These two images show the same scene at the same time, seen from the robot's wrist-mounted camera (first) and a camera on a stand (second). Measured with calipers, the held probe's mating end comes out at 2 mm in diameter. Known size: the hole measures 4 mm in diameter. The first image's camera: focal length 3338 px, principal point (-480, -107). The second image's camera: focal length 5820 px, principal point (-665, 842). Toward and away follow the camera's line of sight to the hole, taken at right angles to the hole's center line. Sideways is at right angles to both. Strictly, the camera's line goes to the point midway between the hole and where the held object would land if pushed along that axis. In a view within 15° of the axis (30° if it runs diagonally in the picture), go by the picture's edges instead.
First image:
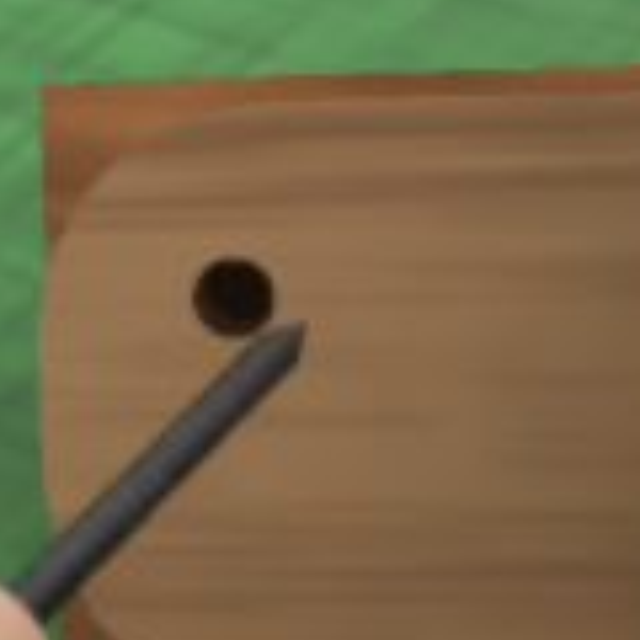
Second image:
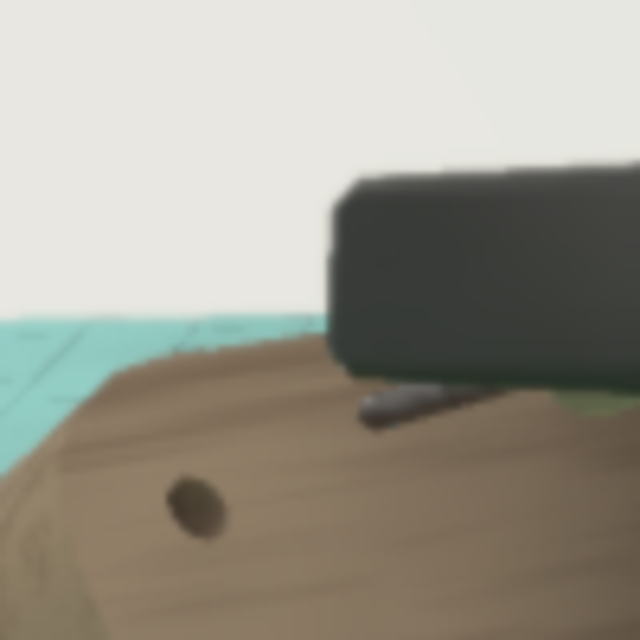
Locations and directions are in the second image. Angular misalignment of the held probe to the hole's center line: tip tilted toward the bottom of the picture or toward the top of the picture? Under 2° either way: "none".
up

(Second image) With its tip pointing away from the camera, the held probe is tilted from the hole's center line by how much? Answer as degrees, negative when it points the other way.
28

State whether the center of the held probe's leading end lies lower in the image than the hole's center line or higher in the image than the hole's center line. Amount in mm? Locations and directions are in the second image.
2.1 mm lower

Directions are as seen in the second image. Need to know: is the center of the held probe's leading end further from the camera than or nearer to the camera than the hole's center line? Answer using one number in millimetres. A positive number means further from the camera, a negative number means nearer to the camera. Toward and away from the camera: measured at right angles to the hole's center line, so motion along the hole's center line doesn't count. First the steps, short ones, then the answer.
Tip at (358, 418), hole at (198, 508)
Gap along the axis ≈ 11.0 mm
Pushed straight in, it lands at (248, 514)
Its miss has a component of 33.9 px further from the camera
Scale that way ≈ 12.94 px/mm
Offset = 33.9 / 12.94 = 2.6 mm
So: 2.6

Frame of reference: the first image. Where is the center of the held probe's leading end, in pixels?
(303, 324)

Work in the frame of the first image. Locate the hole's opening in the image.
(234, 298)

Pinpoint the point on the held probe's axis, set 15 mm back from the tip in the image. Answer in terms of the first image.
(172, 457)

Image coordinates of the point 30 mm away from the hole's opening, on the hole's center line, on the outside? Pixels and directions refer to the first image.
(217, 326)

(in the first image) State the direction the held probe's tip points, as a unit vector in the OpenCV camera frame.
[0.55, -0.26, 0.79]

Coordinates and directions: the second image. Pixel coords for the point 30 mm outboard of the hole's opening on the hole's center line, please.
(510, 231)

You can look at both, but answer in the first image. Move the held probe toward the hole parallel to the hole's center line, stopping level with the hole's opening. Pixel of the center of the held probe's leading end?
(303, 314)
